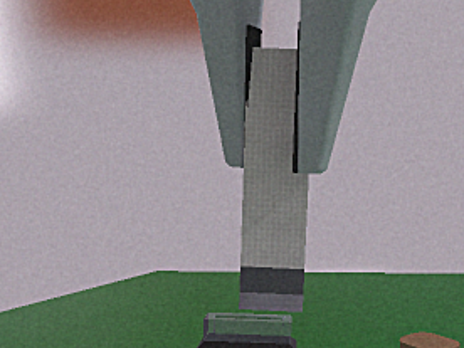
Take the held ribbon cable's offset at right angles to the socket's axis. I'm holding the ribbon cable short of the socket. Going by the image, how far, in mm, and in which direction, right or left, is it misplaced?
4.9 mm, right
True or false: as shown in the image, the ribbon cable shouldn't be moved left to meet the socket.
False
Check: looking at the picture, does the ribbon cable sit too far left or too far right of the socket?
Too far right
